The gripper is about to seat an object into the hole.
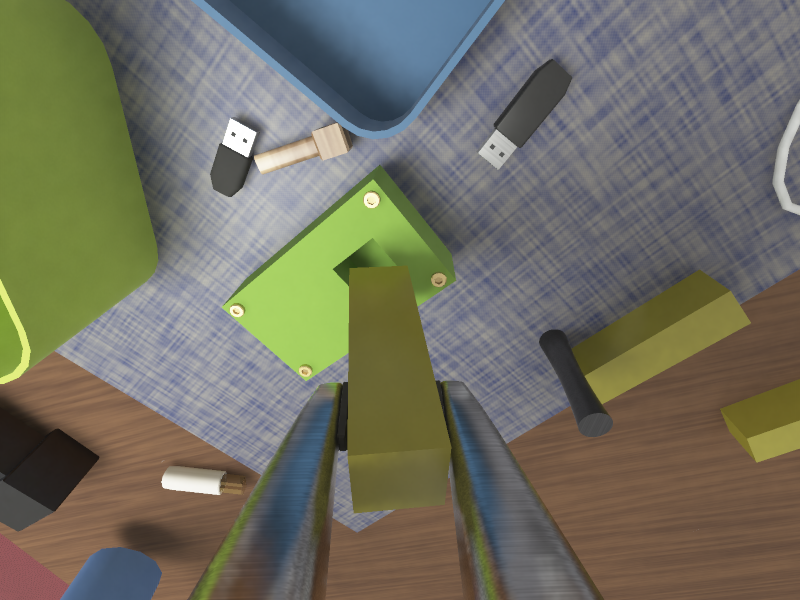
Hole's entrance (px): (369, 273)
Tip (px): (379, 291)
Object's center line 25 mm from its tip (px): (383, 328)
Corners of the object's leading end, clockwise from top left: (349, 268), (407, 265), (406, 312), (352, 315)
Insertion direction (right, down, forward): [0.04, -0.48, 0.87]
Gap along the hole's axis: 13 mm
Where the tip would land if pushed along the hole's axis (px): (381, 277)
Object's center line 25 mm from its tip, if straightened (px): (373, 324)

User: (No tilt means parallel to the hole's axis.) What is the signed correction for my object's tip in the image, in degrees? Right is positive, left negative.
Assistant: 9°

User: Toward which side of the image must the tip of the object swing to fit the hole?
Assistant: Right

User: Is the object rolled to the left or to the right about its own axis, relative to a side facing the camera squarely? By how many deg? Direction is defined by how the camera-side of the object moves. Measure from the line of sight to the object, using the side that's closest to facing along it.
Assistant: Right, 4°

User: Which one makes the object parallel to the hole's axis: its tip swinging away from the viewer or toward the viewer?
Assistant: Away

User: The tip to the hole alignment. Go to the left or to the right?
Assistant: Left

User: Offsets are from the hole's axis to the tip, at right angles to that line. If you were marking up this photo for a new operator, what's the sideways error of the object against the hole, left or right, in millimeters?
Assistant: Right, 5 mm
